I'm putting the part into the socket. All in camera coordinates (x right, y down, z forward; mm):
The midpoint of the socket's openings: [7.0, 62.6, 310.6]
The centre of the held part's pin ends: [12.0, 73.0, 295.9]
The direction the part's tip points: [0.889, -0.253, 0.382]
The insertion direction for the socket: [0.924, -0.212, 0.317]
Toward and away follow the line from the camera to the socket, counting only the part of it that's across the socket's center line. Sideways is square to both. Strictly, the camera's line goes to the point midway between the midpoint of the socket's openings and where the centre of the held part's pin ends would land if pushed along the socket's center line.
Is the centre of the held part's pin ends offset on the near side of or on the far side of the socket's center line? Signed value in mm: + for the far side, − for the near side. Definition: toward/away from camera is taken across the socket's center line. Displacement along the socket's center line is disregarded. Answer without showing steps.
-11.8
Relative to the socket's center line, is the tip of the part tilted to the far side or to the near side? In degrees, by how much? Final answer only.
3° to the far side
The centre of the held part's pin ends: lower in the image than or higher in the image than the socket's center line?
Lower
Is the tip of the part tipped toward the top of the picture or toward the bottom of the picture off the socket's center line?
Up
